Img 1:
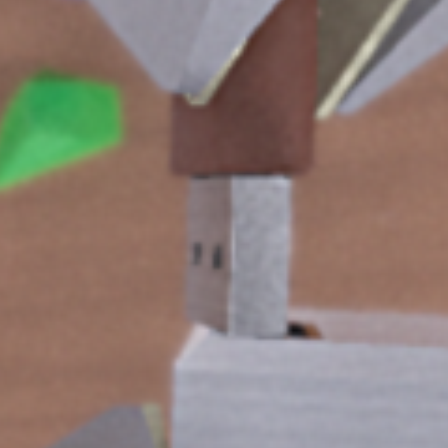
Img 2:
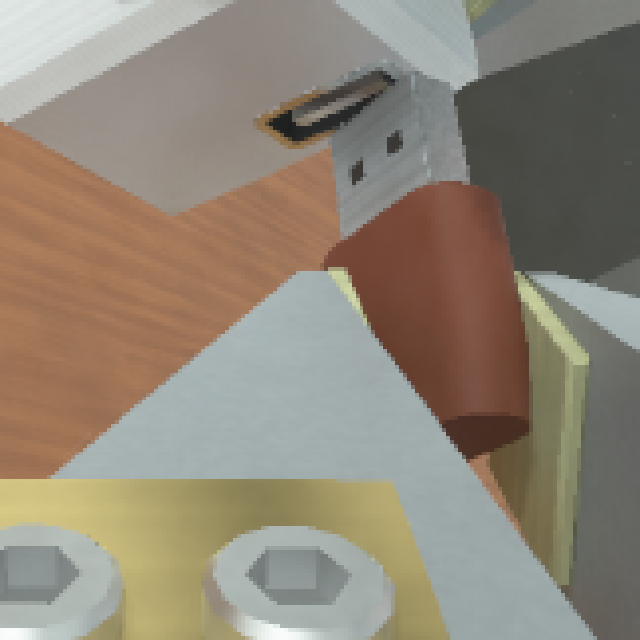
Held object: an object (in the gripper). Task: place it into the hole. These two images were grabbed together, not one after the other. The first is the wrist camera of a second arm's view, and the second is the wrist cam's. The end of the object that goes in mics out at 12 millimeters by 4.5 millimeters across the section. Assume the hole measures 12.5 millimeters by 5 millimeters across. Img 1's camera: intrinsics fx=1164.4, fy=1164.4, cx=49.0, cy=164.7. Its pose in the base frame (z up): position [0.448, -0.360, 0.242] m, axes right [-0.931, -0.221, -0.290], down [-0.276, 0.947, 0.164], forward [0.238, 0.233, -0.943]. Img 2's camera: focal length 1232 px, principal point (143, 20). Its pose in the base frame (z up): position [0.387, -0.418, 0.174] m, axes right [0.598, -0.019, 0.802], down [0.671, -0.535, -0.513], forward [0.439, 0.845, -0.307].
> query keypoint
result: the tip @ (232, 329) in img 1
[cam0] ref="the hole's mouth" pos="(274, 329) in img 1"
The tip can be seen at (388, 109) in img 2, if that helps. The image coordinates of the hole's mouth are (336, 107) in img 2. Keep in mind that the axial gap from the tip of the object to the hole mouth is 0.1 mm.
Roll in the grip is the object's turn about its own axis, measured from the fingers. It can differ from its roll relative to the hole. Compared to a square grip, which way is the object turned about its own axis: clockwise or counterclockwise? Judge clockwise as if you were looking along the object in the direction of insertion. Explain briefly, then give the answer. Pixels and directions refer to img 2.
Across its tip, its midline runs from (367, 103) to (408, 116)
Square in the fingers, that would run from (363, 109) to (413, 109)
So it's rolled about 28° clockwise
Final answer: Clockwise
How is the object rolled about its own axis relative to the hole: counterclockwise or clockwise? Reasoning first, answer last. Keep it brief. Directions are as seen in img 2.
Across its tip, its midline runs from (367, 103) to (408, 116)
Matched to the hole, that would run from (374, 99) to (402, 120)
So it's rolled about 20° counterclockwise
Final answer: Counterclockwise
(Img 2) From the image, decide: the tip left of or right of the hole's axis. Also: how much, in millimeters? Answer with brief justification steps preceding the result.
Tip at (388, 109), hole at (336, 107)
Gap along the axis ≈ 0.1 mm
Pushed straight in, it lands at (388, 108)
Its miss has a component of 51.1 px right
Scale that way ≈ 11.45 px/mm
Offset = 51.1 / 11.45 = 4.5 mm
Final answer: Right, 4.5 mm
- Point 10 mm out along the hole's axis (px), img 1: (277, 205)
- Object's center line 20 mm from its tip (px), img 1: (239, 74)
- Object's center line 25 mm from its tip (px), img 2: (429, 381)
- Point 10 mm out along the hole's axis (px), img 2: (348, 205)
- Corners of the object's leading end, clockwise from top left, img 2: (328, 135), (410, 67), (452, 82), (368, 148)
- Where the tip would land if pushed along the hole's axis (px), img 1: (232, 330)
